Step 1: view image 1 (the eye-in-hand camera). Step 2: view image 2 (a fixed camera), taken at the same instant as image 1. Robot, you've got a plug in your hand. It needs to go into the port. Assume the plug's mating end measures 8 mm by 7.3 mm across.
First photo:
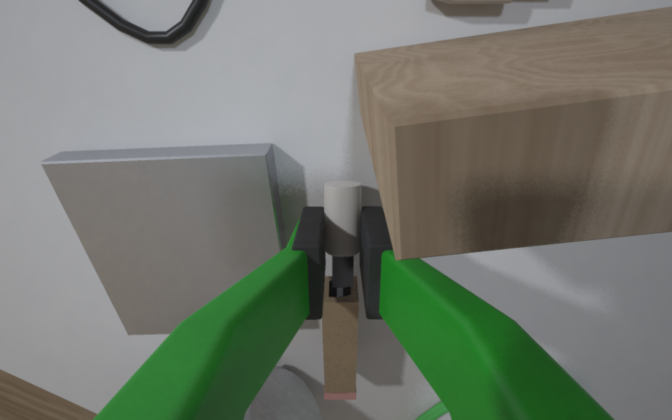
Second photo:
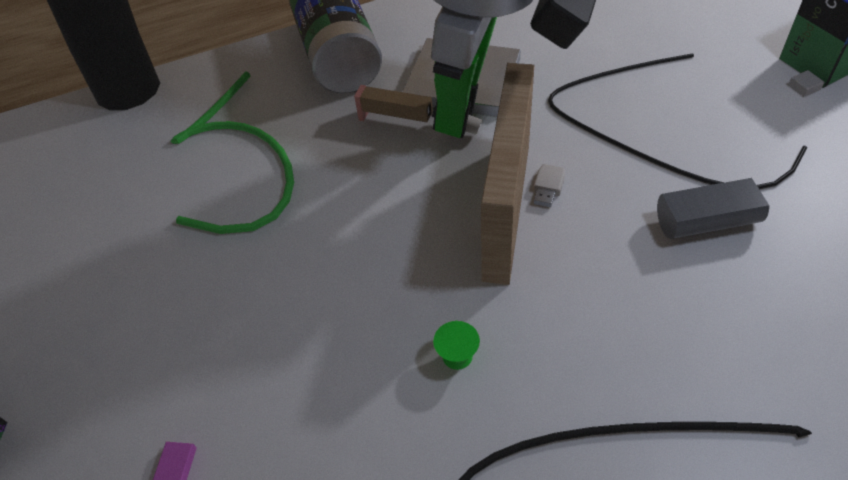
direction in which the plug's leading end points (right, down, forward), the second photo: [-0.94, -0.35, 0.04]
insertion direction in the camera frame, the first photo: [0.01, 0.87, 0.49]
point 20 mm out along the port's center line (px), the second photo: (455, 114)
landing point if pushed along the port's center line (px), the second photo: (429, 110)
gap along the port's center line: 3.6 mm
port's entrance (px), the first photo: (339, 288)
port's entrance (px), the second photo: (429, 109)
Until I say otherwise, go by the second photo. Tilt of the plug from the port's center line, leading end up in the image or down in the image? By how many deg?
up, 10°
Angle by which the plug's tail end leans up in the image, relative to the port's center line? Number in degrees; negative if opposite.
-10
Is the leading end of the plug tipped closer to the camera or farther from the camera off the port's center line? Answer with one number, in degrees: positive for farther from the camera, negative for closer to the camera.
-10
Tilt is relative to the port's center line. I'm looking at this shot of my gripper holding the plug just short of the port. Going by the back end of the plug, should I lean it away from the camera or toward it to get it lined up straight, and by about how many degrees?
Toward the camera, 10°
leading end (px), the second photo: (433, 110)
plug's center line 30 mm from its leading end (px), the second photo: (472, 124)
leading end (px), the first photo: (342, 282)
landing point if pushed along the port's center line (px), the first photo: (342, 289)
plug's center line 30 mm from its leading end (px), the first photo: (342, 200)
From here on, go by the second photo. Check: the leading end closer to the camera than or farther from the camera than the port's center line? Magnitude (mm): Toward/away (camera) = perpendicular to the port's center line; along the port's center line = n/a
closer, 1.2 mm
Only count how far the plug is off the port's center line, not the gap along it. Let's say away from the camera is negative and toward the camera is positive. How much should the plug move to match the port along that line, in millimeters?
-1.2 mm
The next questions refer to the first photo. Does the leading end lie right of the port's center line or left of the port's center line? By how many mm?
right, 1.0 mm
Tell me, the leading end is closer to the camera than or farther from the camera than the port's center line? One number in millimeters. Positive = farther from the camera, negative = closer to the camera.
-0.7
